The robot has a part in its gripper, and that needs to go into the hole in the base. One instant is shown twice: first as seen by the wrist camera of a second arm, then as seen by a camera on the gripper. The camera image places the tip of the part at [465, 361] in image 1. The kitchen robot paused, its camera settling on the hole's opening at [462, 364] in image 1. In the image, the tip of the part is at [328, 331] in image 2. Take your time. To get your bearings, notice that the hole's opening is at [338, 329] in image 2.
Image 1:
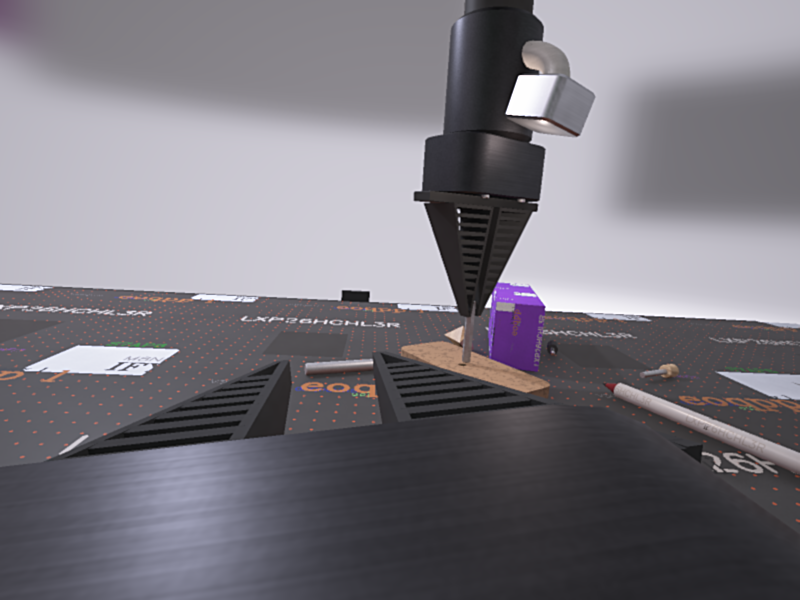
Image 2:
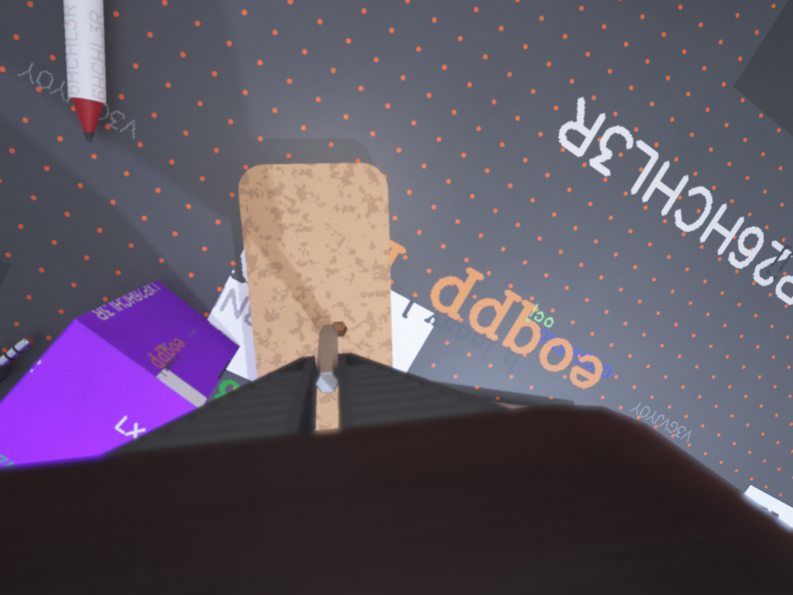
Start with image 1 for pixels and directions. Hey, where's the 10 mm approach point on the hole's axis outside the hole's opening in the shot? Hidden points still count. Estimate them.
[463, 351]
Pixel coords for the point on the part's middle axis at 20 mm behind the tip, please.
[468, 334]
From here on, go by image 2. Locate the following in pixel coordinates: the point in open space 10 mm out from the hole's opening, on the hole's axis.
[339, 337]
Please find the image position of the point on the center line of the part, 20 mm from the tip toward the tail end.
[327, 351]
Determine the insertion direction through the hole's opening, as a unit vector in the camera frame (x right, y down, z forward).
[-0.14, -0.21, 0.97]
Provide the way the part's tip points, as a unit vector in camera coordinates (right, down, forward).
[-0.14, -0.21, 0.97]
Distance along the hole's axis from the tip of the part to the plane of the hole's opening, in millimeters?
1.6 mm
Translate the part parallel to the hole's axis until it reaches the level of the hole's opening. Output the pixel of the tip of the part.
[328, 330]
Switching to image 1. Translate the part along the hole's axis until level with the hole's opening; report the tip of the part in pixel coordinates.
[465, 363]
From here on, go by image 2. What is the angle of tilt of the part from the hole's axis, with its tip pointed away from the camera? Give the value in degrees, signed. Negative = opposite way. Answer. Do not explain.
0
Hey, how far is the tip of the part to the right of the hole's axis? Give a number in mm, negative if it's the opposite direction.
-3.6
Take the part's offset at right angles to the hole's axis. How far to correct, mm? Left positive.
-3.6 mm
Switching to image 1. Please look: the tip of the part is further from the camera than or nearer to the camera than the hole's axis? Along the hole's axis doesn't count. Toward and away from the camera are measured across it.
Further
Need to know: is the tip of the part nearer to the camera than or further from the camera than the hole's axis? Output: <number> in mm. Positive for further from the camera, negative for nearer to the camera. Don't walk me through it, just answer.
2.7
